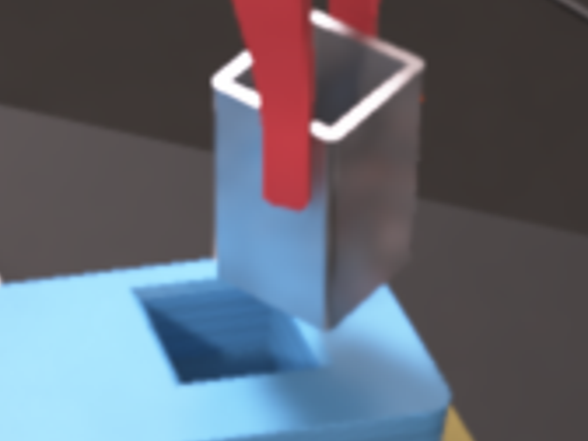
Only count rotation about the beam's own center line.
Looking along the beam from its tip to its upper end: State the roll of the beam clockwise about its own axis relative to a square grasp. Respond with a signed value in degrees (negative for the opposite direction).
-17.8

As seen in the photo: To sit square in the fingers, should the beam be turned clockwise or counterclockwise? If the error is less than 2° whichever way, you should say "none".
Counterclockwise
